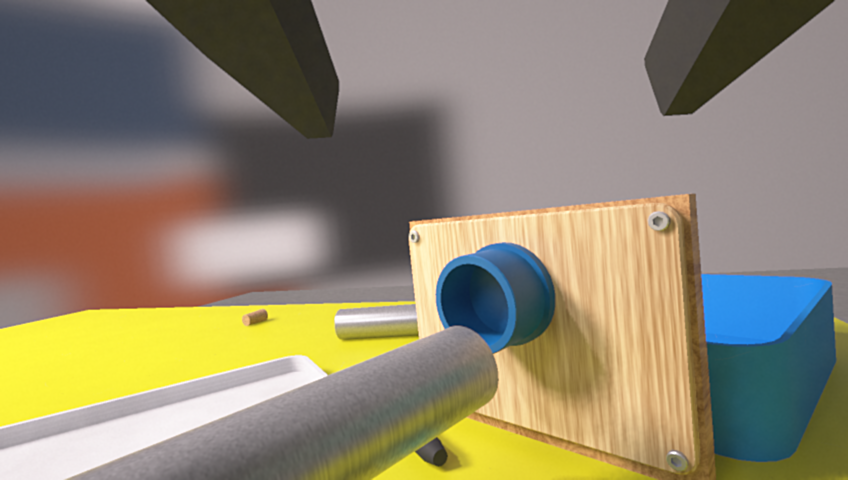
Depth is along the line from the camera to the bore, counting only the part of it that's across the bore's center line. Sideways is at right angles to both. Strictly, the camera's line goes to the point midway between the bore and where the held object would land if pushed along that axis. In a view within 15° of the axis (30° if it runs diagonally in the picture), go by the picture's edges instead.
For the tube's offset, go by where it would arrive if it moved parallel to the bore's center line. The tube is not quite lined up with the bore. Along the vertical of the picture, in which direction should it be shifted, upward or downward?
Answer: Upward
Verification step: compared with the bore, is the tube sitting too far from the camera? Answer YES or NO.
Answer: NO
